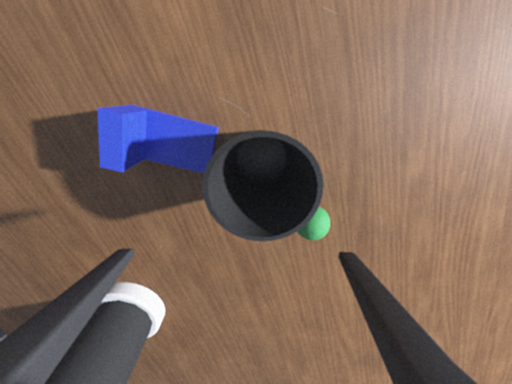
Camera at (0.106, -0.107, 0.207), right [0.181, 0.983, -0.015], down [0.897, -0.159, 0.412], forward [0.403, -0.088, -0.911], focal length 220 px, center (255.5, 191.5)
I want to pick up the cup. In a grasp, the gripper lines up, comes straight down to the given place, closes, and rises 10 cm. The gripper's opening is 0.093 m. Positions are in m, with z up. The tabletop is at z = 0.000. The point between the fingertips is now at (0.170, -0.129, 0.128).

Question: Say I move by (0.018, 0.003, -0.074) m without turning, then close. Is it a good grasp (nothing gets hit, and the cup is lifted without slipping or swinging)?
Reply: No.

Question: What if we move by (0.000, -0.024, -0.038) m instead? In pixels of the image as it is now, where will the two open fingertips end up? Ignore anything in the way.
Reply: (130, 216) and (279, 218)

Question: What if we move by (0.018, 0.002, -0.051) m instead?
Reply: (185, 223) and (318, 225)

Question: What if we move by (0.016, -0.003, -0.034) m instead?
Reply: (167, 236) and (315, 238)

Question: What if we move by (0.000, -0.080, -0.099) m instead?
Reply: (108, 190) and (211, 192)

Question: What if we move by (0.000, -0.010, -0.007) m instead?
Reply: (122, 244) and (311, 247)

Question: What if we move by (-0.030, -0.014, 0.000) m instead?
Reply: (72, 197) and (300, 200)

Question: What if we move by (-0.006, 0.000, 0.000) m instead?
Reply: (128, 240) and (338, 243)

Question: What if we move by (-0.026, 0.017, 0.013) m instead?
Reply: (130, 212) and (400, 215)
